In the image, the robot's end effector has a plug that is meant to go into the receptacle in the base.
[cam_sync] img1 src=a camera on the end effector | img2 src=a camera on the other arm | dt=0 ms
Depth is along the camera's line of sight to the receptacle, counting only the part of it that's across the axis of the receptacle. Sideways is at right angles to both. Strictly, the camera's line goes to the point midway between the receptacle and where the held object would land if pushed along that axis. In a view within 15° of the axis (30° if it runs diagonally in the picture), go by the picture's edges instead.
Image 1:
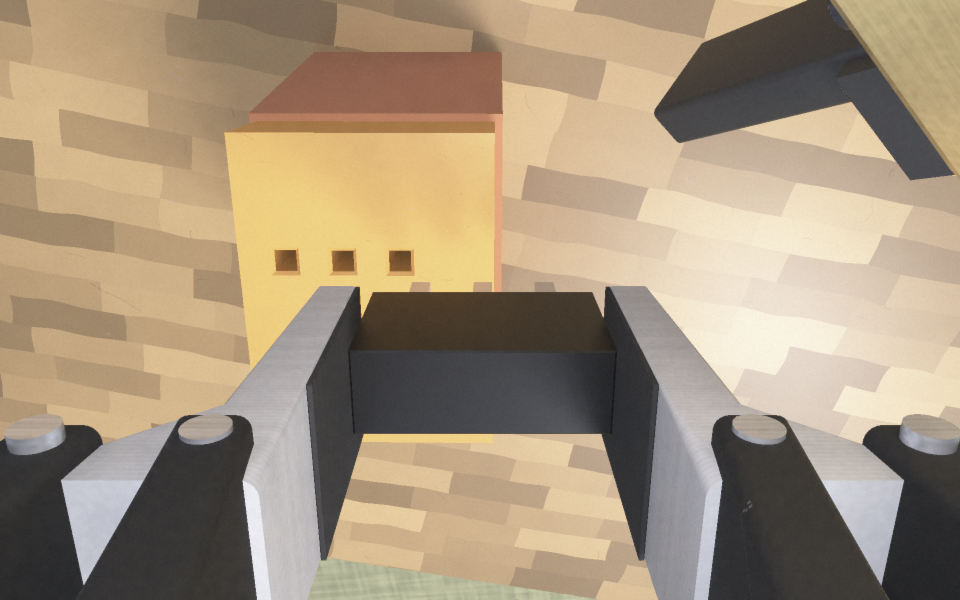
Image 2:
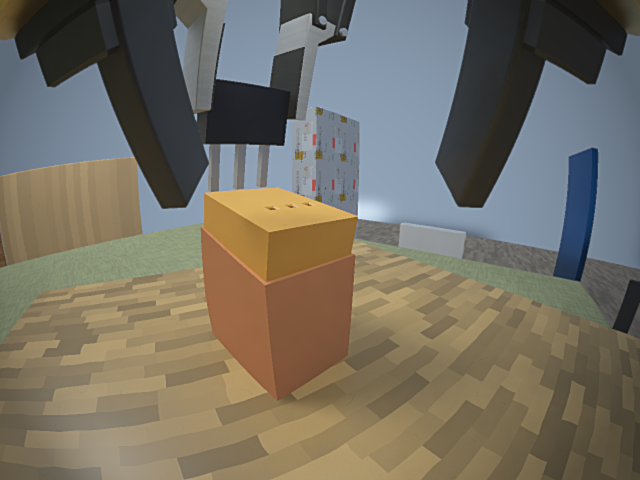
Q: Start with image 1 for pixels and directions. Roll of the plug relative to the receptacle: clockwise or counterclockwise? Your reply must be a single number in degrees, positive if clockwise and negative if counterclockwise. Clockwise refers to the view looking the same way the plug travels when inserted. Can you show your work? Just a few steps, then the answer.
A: Across its leading end, its midline runs from (412, 290) to (552, 290)
Matched to the receptacle, that would run from (412, 290) to (552, 290)
So it's rolled about 0°
Answer: 0
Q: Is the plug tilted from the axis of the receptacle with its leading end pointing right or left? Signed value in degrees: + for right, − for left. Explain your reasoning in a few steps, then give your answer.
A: Leading end at (482, 290)
30 mm back along its center line: (482, 351)
If it were straight, that would be at (479, 351)
The difference has a component of 3.4 px right
At about 6.26 px/mm, that's 3.4 / 6.26 = 0.5 mm
Its back end leans asin(0.5 / 30) = 1° that way, so its leading end points left
Answer: -1
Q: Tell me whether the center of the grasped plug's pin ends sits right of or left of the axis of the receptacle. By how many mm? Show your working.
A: Leading end at (482, 290), receptacle at (342, 261)
Gap along the axis ≈ 10.1 mm
Pushed straight in, it lands at (483, 275)
Its miss has a component of 137.2 px right
Scale that way ≈ 4.81 px/mm
Offset = 137.2 / 4.81 = 28.5 mm
Answer: 28.5 mm right
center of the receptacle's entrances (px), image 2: (291, 205)
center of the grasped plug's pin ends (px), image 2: (238, 188)
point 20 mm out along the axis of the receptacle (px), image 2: (295, 167)
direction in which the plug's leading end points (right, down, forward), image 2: [-0.12, 0.92, 0.37]
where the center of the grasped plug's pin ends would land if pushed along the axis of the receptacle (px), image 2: (237, 210)
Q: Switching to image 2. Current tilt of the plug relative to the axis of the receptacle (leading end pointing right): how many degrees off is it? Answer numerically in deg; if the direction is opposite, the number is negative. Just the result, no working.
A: 1
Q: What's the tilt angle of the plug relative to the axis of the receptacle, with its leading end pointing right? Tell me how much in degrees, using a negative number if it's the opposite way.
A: 1
